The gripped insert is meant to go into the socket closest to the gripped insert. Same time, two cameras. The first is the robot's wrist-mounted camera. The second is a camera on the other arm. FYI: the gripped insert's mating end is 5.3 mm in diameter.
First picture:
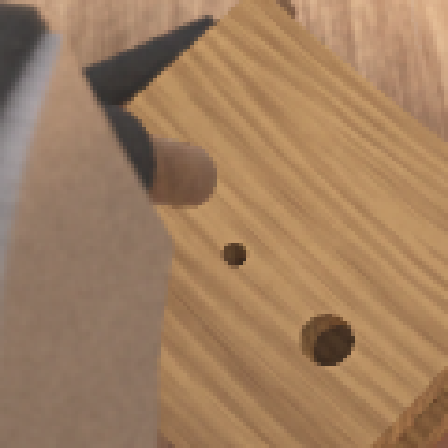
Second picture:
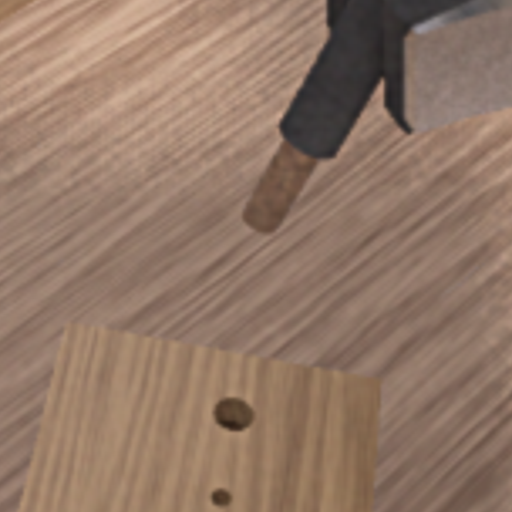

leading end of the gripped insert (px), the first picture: (188, 175)
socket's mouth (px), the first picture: (326, 339)
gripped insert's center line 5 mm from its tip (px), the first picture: (160, 171)
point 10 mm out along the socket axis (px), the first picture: (299, 317)
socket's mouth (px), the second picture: (233, 414)
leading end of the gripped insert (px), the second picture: (259, 221)
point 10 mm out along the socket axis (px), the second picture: (244, 370)
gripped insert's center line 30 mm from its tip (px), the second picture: (366, 39)
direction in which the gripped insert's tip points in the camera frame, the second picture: [-0.44, 0.76, 0.48]
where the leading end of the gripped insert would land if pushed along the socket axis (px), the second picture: (213, 422)
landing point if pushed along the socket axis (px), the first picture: (328, 310)

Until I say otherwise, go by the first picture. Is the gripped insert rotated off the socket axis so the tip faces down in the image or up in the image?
up

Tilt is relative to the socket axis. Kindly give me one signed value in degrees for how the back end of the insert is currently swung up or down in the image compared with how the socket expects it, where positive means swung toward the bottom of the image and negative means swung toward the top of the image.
+18°

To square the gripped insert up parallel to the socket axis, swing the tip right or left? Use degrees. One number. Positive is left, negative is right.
1

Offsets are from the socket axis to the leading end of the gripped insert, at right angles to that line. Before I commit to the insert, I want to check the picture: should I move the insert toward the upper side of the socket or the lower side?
Move it toward the lower side in the picture.

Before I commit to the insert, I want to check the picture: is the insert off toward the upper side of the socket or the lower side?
It's off toward the upper side in the picture.
